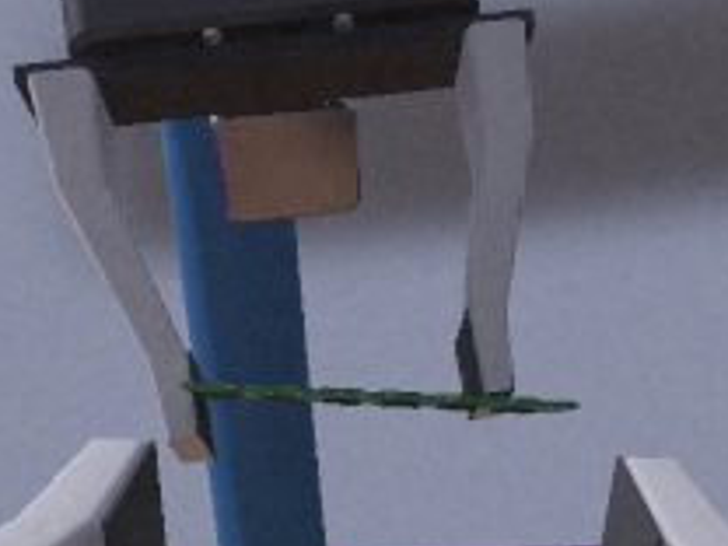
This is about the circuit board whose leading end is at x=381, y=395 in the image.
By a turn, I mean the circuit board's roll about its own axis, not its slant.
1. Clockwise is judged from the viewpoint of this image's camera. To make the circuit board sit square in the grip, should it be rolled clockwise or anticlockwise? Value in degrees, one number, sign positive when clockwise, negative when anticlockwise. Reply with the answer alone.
-11

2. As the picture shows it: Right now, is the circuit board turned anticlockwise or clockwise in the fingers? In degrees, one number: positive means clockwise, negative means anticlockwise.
11

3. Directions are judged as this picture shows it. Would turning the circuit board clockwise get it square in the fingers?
No
